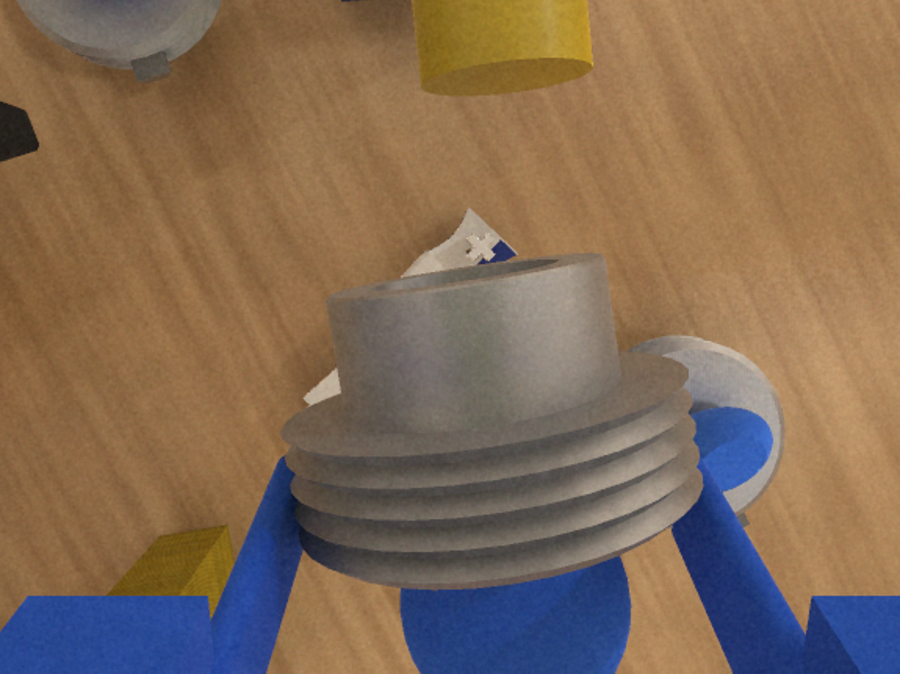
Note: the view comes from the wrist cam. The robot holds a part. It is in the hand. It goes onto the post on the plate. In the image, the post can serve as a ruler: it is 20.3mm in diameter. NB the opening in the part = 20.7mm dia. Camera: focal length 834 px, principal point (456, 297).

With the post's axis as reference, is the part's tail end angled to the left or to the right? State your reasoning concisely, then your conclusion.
Leading end at (464, 274)
30 mm back along its center line: (504, 538)
If it were straight, that would be at (491, 542)
The difference has a component of 13.3 px to the right
At about 8.96 px/mm, that's 13.3 / 8.96 = 1.5 mm
Its tail end leans asin(1.5 / 30) = 3° that way, so its leading end points to the left
So: Right

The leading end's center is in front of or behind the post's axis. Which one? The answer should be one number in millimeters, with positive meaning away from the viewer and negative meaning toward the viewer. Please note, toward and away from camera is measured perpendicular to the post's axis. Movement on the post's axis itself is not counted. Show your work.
Leading end at (464, 274), post at (506, 78)
Gap along the axis ≈ 22.1 mm
Pushed straight on, it lands at (443, 68)
Its miss has a component of 16.9 px toward the viewer
Scale that way ≈ 1.75 px/mm
Offset = 16.9 / 1.75 = 9.7 mm
So: -9.7

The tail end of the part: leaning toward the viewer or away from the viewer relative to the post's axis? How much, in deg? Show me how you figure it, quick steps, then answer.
If it were straight, the part would be seen about 92° from end-on
It's seen about 94° from end-on
Its tail end leans 94 - 92 = 2° away from the viewer, so its leading end points toward the viewer
So: Away, 2°

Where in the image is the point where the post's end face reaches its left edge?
(421, 88)

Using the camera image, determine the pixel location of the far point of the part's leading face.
(467, 266)

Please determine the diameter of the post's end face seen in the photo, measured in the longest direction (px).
172 px

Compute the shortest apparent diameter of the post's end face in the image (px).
32 px

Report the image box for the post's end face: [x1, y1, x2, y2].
[421, 57, 592, 96]

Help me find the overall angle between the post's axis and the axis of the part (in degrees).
3°
